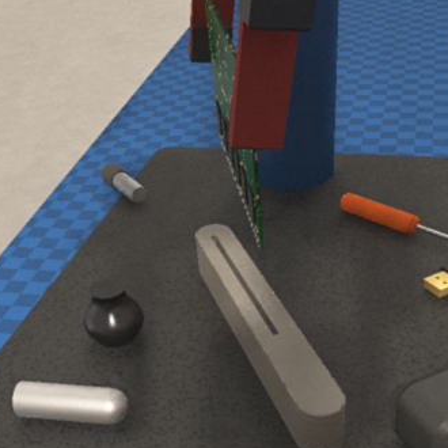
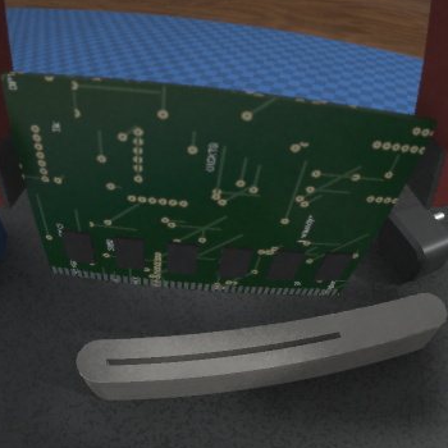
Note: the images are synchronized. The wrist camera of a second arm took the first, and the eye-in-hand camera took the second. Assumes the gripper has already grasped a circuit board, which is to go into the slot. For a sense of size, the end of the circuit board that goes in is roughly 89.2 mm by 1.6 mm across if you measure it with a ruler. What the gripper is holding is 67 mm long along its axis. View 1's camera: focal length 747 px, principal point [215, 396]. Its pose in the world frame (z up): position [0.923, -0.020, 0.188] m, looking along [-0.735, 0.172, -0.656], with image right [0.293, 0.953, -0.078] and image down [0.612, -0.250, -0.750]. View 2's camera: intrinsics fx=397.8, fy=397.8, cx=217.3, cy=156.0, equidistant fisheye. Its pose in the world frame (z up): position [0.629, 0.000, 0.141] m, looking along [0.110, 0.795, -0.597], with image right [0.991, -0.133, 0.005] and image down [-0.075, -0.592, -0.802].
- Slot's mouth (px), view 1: [241, 280]
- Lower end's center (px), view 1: [239, 189]
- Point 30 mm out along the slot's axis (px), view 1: [237, 221]
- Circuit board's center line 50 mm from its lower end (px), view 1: [229, 77]
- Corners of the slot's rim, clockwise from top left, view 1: [211, 237], [216, 236], [278, 332], [272, 333]
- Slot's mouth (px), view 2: [226, 353]
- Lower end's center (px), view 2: [197, 288]
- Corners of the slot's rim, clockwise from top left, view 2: [109, 359], [336, 332], [338, 338], [109, 365]
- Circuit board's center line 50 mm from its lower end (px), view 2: [217, 161]
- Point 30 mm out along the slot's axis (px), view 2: [228, 314]
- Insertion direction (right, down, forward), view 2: [-0.01, 0.80, 0.60]
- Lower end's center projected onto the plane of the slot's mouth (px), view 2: [200, 345]
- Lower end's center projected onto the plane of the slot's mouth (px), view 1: [244, 268]
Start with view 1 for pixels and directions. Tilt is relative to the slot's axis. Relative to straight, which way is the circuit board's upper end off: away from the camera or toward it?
Its upper end is off toward the camera.
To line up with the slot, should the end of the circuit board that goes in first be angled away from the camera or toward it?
toward
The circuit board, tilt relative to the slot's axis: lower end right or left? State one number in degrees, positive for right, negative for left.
+2
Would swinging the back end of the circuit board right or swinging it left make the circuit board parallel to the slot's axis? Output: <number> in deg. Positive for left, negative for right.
-2
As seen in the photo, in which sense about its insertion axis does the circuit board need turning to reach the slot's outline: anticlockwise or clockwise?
anticlockwise
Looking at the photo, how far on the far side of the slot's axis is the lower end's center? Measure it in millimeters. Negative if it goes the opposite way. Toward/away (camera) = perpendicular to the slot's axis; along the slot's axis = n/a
+10.1
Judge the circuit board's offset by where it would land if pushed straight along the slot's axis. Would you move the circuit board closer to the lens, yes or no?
Yes
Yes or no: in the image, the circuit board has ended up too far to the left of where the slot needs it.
No
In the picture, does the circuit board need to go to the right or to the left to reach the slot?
It needs to go to the left.
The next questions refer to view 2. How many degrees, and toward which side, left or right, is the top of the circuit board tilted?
7 degrees, right
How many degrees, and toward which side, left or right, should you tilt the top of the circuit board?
7 degrees, left
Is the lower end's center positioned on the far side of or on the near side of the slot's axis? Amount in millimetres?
Far side, 3.5 mm
